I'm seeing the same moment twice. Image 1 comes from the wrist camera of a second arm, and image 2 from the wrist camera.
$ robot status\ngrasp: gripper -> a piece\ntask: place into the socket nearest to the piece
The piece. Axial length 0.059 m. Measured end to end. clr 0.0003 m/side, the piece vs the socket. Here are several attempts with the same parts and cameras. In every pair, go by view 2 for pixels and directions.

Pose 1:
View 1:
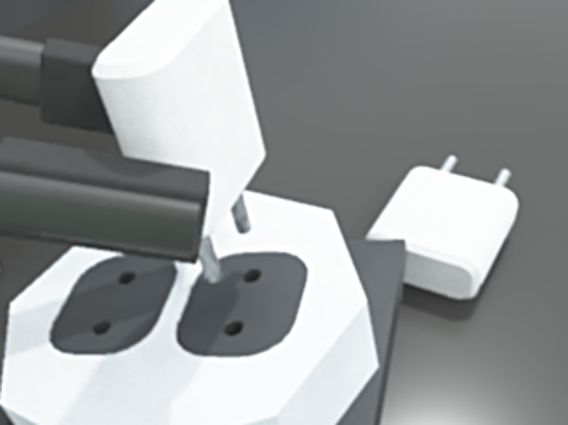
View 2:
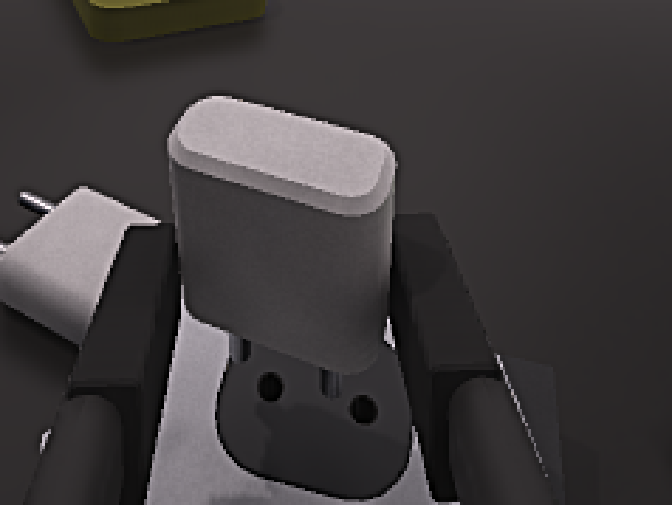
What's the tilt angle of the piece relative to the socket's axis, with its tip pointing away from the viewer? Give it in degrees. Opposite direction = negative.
0
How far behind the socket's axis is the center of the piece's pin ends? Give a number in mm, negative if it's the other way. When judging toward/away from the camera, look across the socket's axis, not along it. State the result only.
-1.2
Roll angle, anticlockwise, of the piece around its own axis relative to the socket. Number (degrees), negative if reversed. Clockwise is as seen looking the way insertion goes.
-8
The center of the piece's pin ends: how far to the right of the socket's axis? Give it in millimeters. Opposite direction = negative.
-6.4
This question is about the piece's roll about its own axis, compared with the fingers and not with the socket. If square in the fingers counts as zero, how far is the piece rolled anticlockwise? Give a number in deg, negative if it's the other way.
-23
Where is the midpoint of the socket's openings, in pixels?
(316, 398)
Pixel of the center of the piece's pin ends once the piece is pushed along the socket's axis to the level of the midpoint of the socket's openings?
(284, 402)
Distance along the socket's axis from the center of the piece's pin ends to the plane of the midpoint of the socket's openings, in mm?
10.2 mm

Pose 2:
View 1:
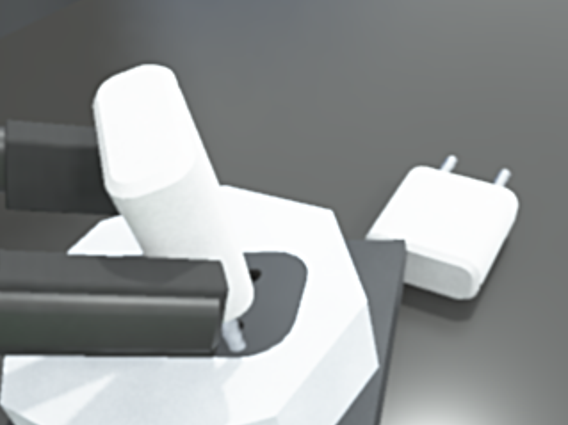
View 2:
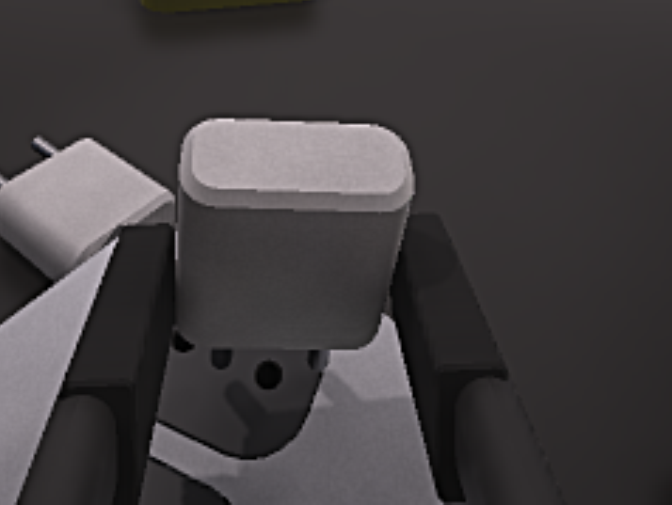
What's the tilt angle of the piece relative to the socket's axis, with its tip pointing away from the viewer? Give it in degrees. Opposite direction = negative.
4
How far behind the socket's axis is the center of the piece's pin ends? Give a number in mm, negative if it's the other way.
-4.3
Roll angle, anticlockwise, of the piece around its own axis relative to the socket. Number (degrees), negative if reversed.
25
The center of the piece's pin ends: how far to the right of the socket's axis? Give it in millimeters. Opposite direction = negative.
8.7
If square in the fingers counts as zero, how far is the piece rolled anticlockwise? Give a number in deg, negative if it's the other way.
0
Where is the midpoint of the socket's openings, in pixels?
(225, 356)
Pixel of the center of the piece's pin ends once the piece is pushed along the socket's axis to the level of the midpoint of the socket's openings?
(270, 372)
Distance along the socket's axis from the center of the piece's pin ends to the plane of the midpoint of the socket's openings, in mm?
4.1 mm

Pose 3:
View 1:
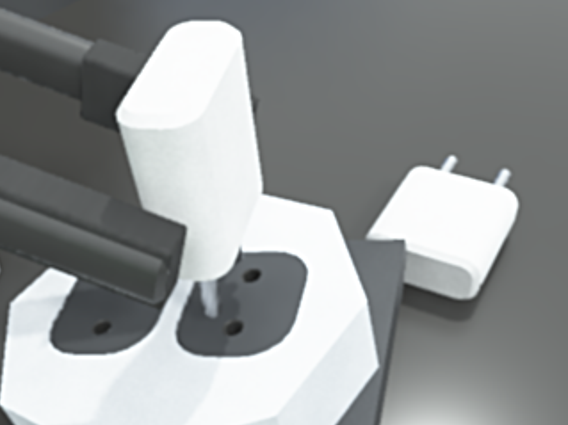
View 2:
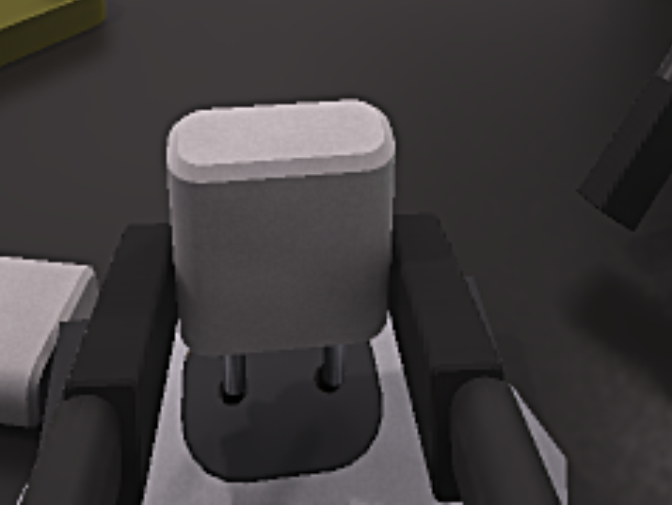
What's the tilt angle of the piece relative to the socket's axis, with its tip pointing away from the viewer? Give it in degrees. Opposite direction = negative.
-7
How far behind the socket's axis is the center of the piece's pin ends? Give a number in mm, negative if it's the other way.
-2.8
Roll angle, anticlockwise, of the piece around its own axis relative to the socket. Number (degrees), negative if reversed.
-1
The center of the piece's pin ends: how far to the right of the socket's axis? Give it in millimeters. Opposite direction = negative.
0.8
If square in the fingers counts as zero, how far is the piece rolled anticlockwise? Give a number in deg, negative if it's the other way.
3
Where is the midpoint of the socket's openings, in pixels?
(280, 384)
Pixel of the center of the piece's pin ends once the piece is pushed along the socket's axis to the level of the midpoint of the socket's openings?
(285, 399)
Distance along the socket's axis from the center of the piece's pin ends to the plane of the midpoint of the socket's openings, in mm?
6.0 mm
